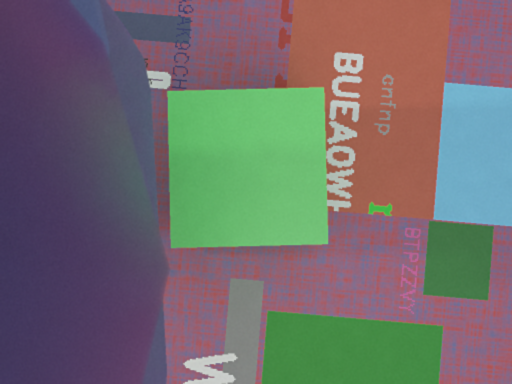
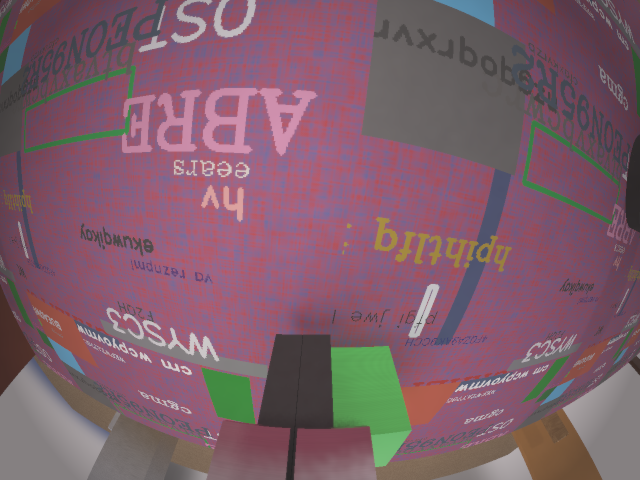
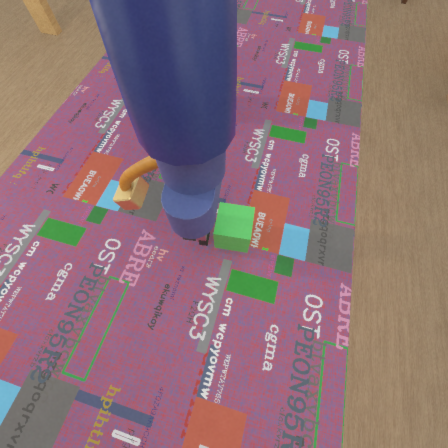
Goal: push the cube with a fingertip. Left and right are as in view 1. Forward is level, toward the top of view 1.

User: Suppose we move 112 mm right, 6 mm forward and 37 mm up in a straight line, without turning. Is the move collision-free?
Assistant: No
